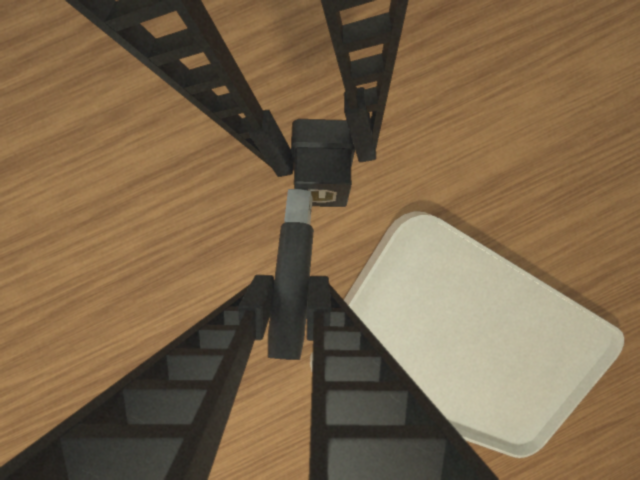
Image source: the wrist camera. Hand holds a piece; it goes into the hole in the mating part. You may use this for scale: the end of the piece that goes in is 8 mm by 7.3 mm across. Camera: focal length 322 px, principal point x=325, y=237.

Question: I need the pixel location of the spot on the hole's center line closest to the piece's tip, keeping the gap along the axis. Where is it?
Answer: x=322, y=197
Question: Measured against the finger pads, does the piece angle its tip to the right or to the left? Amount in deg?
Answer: Right, 3 degrees
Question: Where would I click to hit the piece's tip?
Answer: x=301, y=194
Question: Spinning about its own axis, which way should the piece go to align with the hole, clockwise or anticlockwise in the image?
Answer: It should go clockwise.
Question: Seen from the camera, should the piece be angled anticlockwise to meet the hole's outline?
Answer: No
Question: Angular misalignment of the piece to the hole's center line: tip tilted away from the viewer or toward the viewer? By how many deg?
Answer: 0 degrees
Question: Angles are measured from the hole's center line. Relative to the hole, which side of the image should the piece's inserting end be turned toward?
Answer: Left
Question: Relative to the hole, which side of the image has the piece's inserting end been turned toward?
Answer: Right
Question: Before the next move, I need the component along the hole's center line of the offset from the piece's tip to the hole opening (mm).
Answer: 0.4 mm
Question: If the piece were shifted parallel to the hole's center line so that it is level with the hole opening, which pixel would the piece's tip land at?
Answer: x=301, y=193
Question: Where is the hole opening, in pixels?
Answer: x=322, y=196
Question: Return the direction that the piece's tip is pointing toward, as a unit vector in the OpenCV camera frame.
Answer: [0.07, -0.95, 0.30]
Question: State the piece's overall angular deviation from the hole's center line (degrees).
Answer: 3 degrees
